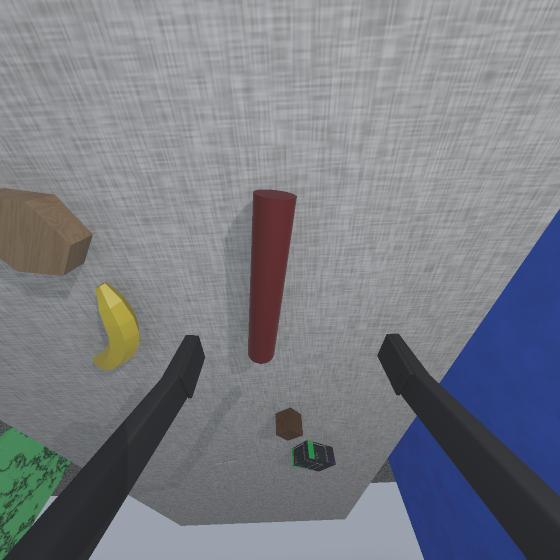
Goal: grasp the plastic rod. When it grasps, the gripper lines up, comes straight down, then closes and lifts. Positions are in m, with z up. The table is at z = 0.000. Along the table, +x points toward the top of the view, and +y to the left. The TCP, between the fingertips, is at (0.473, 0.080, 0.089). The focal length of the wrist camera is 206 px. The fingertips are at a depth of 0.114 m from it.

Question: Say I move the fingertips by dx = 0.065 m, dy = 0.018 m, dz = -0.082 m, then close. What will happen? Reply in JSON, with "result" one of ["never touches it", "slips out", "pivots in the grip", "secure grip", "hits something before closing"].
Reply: {"result": "secure grip"}
